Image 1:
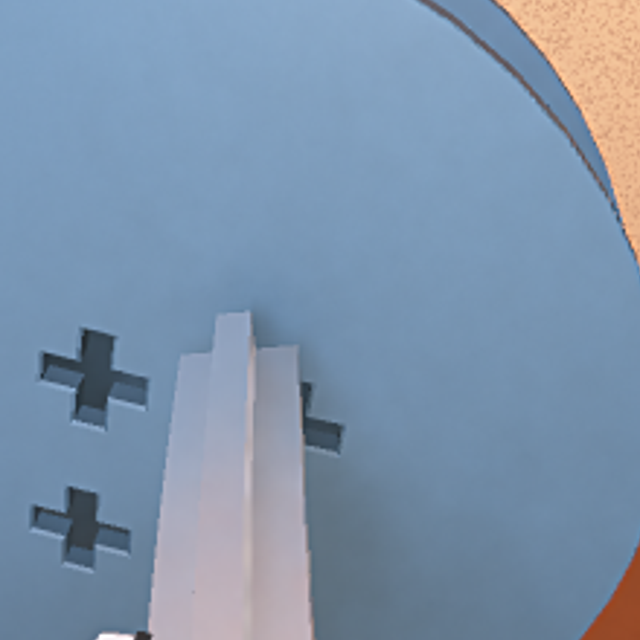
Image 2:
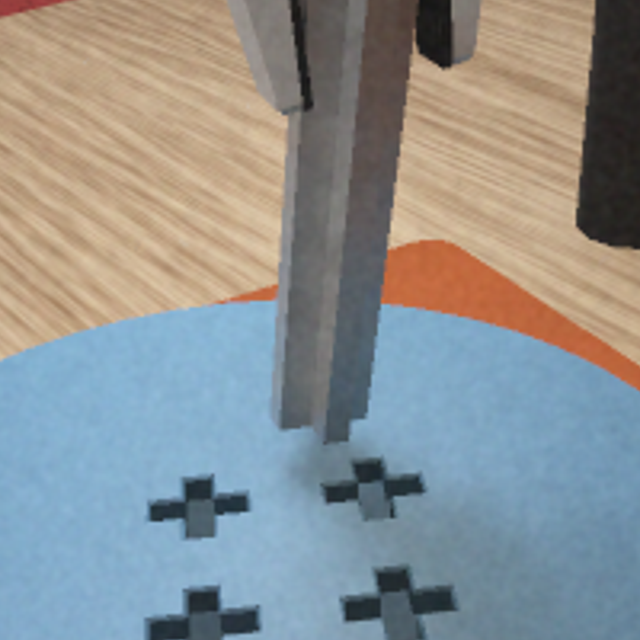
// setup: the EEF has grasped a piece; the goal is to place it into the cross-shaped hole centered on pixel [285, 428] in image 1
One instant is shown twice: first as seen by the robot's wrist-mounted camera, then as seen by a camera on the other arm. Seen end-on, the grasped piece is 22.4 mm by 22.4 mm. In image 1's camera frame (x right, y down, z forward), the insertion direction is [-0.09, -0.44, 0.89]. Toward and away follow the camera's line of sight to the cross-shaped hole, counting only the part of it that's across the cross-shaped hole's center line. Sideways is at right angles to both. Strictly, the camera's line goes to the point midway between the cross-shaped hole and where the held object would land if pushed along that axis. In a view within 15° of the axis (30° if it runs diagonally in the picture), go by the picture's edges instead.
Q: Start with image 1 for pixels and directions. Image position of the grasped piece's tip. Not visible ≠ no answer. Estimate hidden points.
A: (240, 364)
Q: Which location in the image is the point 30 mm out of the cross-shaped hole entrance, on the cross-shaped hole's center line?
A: (264, 519)
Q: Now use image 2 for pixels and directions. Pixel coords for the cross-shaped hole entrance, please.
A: (373, 487)
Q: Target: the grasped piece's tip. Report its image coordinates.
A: (318, 417)
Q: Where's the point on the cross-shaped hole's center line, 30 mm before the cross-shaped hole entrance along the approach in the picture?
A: (370, 374)
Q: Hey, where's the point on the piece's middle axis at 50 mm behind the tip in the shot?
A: (337, 209)
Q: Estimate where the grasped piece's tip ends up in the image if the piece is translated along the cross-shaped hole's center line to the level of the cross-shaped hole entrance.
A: (320, 448)
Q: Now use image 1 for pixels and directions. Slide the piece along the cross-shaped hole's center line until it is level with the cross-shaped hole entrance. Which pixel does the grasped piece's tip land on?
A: (248, 341)
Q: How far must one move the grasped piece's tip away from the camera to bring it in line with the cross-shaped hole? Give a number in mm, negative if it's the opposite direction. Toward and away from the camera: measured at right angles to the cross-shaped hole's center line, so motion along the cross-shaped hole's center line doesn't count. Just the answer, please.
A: 17.6
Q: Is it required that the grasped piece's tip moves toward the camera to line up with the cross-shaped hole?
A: No
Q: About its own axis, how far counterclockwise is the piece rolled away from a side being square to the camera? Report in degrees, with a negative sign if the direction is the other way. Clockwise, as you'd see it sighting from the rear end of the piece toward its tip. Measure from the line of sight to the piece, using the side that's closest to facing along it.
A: 10
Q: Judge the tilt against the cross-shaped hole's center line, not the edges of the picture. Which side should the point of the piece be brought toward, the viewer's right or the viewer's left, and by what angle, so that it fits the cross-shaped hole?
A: The viewer's right, 8°
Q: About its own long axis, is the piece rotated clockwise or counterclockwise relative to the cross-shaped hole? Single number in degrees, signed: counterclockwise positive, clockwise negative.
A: 16
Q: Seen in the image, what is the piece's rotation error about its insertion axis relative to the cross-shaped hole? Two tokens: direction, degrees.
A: anticlockwise 16
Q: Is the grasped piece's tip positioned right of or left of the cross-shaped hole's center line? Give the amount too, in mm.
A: Left, 11.7 mm
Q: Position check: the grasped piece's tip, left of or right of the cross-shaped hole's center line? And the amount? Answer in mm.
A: Left, 11.7 mm
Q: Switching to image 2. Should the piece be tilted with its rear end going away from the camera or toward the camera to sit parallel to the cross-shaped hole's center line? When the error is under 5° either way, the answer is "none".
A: none
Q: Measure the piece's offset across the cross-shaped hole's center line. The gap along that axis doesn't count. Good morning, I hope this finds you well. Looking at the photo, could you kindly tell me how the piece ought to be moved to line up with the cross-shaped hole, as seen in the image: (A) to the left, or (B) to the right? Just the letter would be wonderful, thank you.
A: B
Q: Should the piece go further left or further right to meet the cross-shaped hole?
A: right
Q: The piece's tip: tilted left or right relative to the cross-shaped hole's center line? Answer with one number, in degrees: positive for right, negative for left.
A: -8
